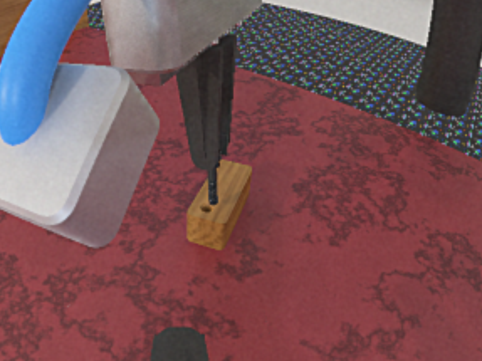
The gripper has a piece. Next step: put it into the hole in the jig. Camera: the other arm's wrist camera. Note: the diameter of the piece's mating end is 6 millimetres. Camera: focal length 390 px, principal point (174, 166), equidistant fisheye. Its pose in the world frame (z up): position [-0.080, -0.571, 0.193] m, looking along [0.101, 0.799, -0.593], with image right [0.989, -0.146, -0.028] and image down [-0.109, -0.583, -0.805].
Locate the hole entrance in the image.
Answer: (207, 207)

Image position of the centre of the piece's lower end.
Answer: (213, 202)

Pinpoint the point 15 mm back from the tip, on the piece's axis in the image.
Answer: (212, 183)

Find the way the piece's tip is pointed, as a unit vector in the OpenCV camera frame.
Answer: [0.09, 0.82, 0.56]

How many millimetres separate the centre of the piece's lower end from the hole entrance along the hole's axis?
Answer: 5.4 mm

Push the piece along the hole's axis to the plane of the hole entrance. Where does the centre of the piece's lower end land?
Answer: (213, 209)

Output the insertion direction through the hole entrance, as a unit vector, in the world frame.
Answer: [0.00, 0.00, -1.00]

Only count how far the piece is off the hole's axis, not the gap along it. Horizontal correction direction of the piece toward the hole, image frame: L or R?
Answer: L

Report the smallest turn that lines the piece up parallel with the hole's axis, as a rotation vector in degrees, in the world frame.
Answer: [2, 3, 0]

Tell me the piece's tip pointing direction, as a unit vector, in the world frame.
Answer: [0.06, -0.04, -1.00]
